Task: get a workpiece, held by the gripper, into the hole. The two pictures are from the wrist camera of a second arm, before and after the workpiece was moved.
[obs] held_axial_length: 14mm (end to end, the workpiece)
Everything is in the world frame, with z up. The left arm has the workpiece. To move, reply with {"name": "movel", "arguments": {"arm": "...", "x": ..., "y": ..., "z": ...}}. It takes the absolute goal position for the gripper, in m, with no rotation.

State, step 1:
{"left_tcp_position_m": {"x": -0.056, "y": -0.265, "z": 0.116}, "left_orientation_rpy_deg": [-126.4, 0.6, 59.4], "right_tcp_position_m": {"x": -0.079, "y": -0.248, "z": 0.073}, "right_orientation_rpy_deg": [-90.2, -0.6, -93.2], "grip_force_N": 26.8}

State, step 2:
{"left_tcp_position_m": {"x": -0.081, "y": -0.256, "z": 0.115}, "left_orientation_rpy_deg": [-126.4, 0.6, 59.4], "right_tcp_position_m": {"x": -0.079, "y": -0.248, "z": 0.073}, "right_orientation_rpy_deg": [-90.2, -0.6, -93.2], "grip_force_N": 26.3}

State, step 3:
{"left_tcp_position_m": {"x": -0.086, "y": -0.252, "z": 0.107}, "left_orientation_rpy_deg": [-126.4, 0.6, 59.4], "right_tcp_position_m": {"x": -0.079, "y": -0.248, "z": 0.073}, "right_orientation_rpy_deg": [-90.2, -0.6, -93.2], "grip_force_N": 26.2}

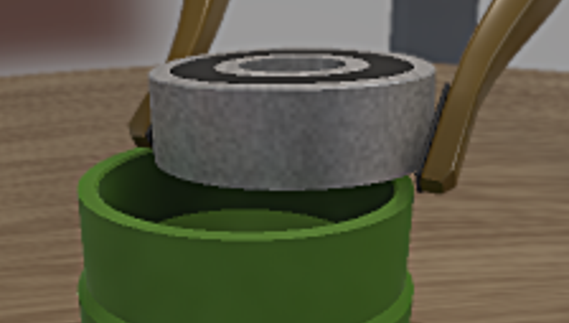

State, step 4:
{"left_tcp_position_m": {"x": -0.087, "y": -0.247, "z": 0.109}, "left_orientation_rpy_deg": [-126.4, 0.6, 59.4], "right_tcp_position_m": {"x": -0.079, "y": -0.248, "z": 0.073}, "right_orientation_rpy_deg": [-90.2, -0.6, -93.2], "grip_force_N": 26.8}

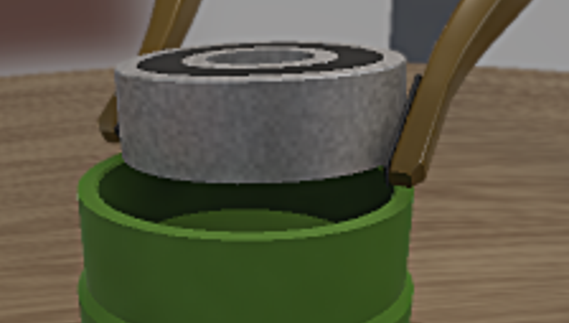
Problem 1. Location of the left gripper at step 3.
{"x": -0.086, "y": -0.252, "z": 0.107}
